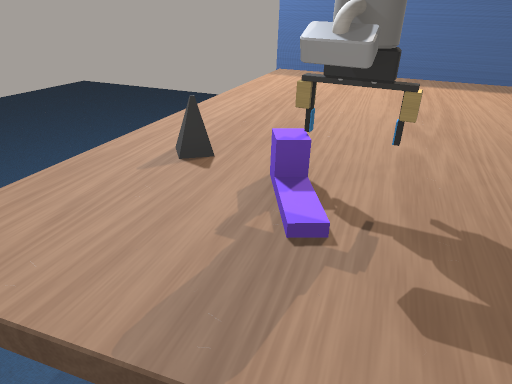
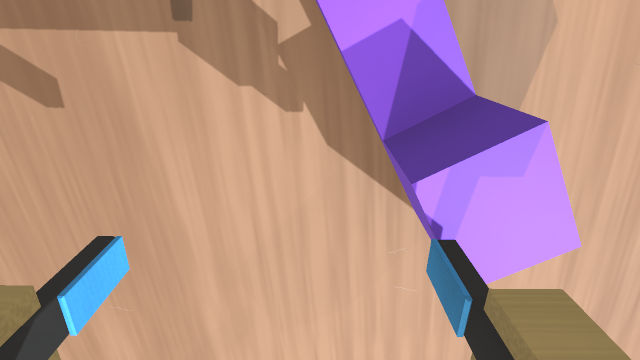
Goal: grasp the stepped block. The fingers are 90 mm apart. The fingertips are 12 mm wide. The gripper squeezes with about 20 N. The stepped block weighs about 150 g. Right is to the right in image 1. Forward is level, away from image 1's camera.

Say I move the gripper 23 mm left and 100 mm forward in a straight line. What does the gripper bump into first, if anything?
Nothing
